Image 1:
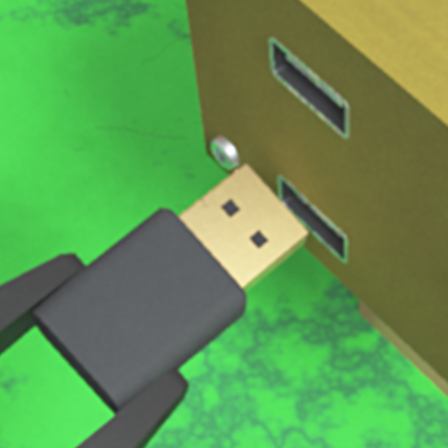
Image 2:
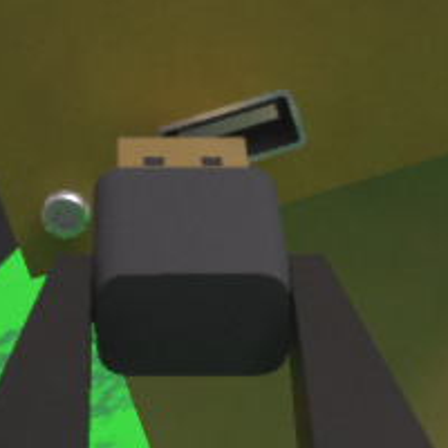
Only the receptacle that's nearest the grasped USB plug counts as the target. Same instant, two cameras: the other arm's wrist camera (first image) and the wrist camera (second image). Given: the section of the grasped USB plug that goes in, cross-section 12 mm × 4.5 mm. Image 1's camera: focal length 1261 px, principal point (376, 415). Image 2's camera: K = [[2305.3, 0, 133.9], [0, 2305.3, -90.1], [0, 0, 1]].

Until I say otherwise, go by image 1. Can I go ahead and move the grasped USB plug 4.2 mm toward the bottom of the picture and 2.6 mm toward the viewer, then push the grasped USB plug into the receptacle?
No. Tilt the grasped USB plug's back end 5° toward the top of the picture and 3° toward the viewer, pivoting on its tip. Twist it 19° anticlockwise, as seen from its back end. Then make that move, and guide it straight in.
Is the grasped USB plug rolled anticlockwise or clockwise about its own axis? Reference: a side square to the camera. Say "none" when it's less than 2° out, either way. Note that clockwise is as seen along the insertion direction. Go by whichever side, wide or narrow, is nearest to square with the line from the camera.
Anticlockwise
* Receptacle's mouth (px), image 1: (312, 219)
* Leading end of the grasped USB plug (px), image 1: (275, 203)
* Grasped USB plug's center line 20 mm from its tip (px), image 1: (157, 299)
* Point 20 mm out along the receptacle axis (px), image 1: (187, 304)
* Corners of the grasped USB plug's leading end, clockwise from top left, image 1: (246, 161), (309, 231), (304, 243), (242, 175)
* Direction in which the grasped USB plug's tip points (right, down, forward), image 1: [0.71, -0.64, 0.28]
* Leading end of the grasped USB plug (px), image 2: (180, 158)
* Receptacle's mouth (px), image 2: (231, 136)
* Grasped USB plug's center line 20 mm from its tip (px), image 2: (187, 253)
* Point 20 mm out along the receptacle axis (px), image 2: (227, 214)
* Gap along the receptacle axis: 1.9 mm
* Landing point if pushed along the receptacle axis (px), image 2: (181, 151)
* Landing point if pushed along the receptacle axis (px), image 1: (287, 195)
